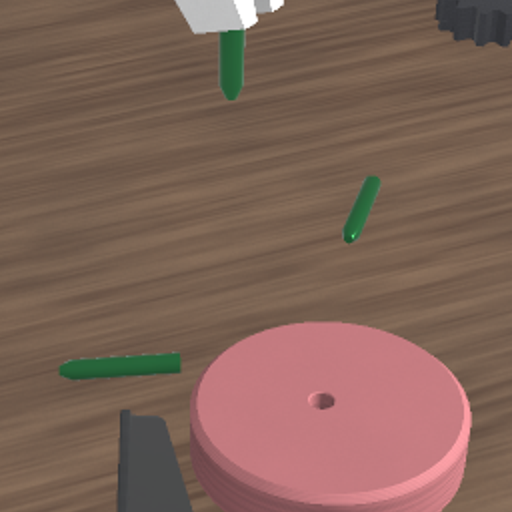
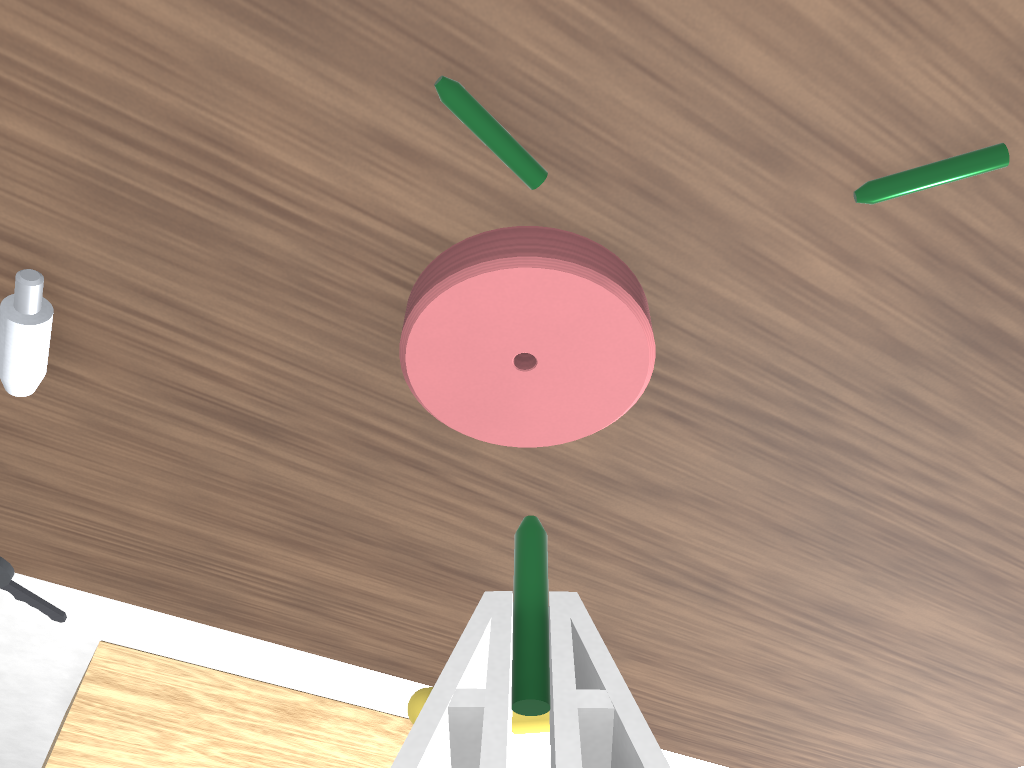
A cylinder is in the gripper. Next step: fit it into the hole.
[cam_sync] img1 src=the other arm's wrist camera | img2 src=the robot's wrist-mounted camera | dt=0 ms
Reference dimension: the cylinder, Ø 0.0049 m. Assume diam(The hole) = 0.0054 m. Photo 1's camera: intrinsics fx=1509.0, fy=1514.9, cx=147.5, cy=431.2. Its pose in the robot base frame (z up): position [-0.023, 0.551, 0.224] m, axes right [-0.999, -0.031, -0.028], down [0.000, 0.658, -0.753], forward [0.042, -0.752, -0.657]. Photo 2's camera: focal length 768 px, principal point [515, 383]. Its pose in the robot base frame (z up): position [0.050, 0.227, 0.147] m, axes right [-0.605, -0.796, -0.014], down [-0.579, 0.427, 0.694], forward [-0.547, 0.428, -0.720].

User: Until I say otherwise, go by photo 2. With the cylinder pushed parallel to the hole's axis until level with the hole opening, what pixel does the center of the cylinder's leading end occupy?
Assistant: [531, 271]
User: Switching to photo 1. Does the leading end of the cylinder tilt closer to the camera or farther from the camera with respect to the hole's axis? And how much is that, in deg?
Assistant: 0.0°
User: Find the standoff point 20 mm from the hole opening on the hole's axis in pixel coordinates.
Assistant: [326, 326]
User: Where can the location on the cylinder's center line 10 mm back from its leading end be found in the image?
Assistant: [231, 50]
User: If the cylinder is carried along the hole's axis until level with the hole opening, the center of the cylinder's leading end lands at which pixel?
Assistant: [228, 353]
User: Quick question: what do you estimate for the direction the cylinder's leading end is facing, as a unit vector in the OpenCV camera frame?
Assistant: [0.03, 0.75, 0.66]
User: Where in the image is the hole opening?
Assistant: [321, 400]
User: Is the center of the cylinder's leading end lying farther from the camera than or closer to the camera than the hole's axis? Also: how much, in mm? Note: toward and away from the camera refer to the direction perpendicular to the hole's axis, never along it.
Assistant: Farther, 15.4 mm
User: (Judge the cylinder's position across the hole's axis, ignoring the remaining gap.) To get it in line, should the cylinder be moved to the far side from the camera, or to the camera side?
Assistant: To the camera side, 15.4 mm.
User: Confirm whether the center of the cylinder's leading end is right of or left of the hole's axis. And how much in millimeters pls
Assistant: Left, 20.7 mm
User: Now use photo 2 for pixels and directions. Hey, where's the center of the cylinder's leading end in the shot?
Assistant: [530, 520]
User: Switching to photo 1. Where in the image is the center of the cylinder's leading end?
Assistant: [231, 97]
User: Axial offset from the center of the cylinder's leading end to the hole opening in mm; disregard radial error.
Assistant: 63.8 mm
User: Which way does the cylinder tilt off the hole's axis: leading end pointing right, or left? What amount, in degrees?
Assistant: 0.0°
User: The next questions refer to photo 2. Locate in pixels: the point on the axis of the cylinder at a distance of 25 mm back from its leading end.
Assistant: [530, 680]
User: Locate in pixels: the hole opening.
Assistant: [524, 362]
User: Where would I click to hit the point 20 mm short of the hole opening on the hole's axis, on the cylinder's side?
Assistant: [524, 424]
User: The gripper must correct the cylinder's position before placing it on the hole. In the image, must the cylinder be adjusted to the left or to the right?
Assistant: To the left
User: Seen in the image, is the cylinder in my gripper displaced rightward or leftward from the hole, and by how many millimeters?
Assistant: Rightward, 1.3 mm
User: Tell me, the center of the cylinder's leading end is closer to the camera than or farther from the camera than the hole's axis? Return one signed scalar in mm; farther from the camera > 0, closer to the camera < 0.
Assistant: -25.8
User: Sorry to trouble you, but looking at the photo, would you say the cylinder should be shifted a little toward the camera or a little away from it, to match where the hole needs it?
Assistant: away
